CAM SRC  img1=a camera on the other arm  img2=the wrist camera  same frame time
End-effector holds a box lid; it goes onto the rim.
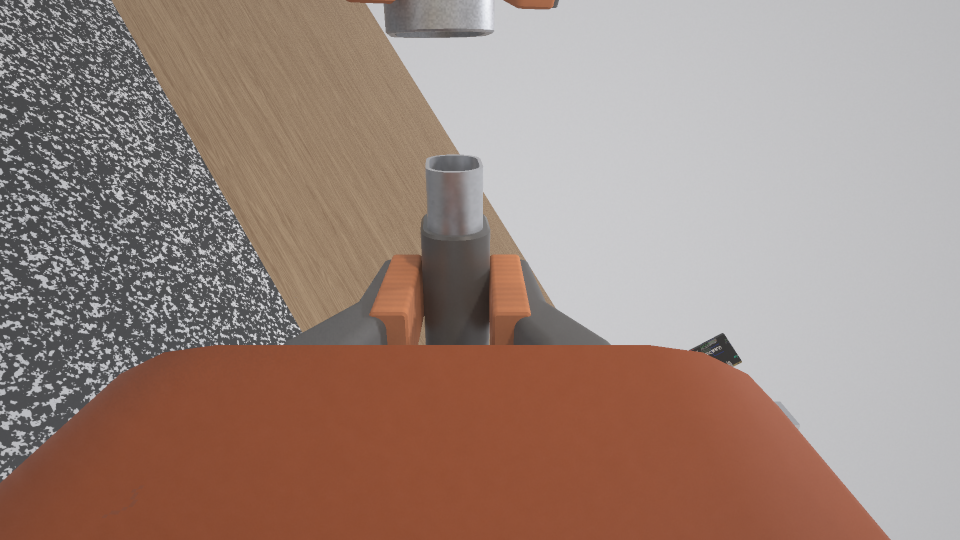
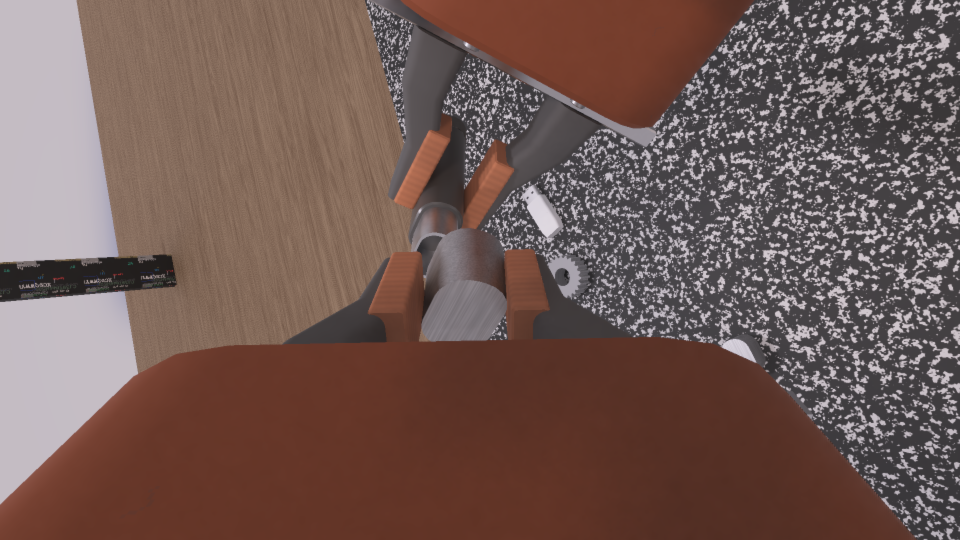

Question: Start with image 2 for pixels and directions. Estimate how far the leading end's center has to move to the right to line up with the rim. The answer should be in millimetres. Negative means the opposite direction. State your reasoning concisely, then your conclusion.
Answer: Leading end at (464, 263), rim at (432, 256)
Gap along the axis ≈ 25.7 mm
Pushed straight on, it lands at (466, 207)
Its miss has a component of 30.1 px to the right
Scale that way ≈ 3.23 px/mm
Offset = 30.1 / 3.23 = 9.3 mm
So: -9.3
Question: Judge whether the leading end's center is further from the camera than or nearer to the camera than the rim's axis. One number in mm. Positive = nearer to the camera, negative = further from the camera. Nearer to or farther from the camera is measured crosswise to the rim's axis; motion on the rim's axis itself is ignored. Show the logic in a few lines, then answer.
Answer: Image 2: leading end at (464, 263), rim at (432, 256)
Image 1: leading end at (439, 34), rim at (453, 162)
Let g be the gap along the axis, d the offset away from image 2's camera, and s the offset to the right in image 2
s ≈ 9.3 mm
In image 2 it looks 1.0 mm out along the axis: 0.65 g + 0.76 d - 0.03 s = 1.0
In image 1 it looks 20.8 mm out along the axis: 0.98 g + 0.19 d - 0.07 s = 20.8
Solving: g = 25.8 mm, d = -20.4 mm
So: 20.4
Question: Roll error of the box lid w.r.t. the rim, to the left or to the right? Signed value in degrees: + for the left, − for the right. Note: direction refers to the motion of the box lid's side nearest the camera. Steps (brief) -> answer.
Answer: Across its leading end, its midline runs from (433, 254) to (494, 272)
Matched to the rim, that would run from (433, 254) to (494, 273)
So it's rolled about 2° to the left
So: 2
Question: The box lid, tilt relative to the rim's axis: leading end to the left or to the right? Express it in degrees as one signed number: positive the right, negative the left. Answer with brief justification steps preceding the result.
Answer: Leading end at (464, 263)
10 mm back along its center line: (464, 291)
If it were straight, that would be at (463, 290)
The difference has a component of 0.2 px to the right
At about 4.06 px/mm, that's 0.2 / 4.06 = 0.0 mm
Its tail end leans asin(0.0 / 10) = 0° that way
So: 0
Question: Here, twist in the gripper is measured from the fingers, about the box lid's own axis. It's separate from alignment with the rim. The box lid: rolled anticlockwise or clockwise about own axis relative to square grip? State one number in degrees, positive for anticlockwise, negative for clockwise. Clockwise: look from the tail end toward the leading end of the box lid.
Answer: -23
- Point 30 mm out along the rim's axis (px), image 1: (451, 14)
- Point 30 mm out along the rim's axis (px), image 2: (425, 325)
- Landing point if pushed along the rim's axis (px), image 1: (443, 186)
